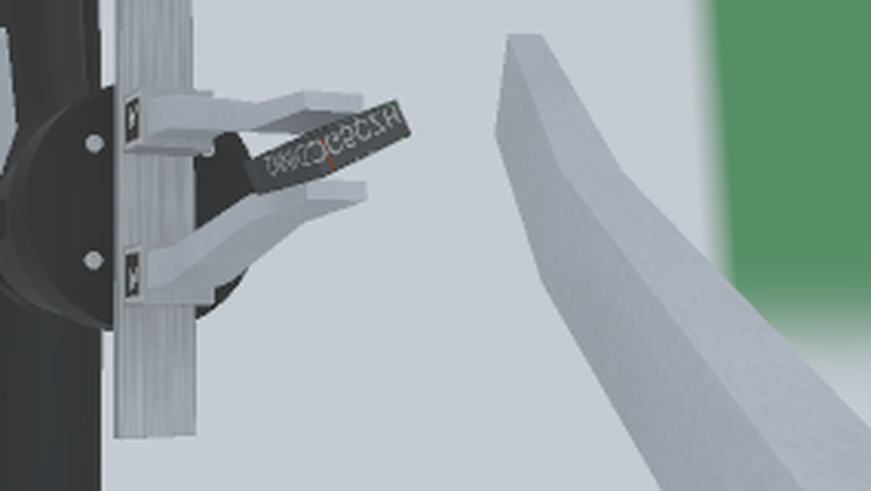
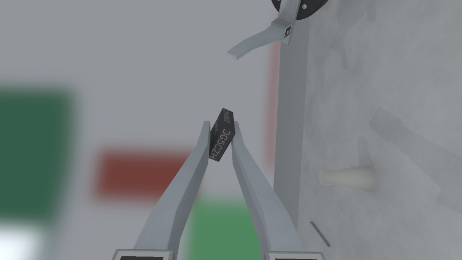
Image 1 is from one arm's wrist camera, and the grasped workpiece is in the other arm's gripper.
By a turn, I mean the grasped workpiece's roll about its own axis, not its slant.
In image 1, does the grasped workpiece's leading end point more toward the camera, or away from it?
Toward
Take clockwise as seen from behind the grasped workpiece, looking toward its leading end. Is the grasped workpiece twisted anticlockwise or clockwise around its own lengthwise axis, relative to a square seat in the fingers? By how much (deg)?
24.8 deg clockwise
